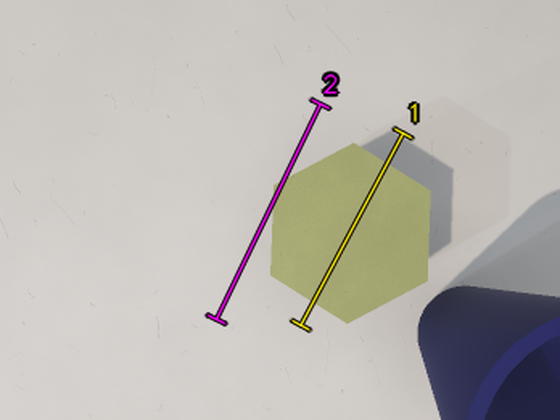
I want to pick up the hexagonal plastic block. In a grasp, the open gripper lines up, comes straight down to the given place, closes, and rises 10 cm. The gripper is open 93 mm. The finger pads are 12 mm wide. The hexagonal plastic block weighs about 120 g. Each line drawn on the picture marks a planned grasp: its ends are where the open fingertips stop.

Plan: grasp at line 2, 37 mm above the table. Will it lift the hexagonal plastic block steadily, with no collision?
No.
